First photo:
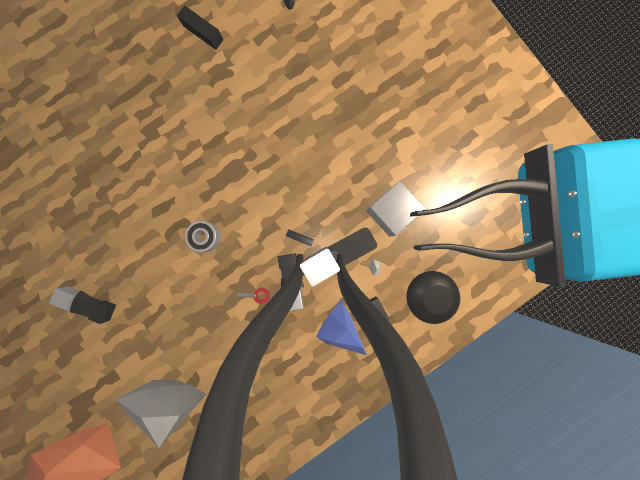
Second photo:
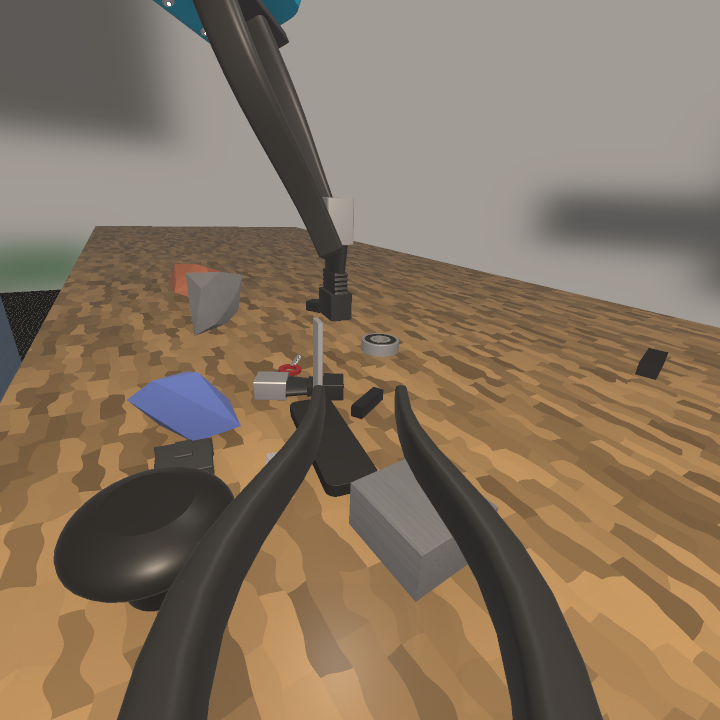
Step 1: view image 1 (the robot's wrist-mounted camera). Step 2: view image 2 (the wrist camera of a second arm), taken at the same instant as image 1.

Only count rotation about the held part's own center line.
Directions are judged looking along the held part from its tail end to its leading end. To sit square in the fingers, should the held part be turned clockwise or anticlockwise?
Clockwise

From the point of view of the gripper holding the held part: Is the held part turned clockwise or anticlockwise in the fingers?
Anticlockwise
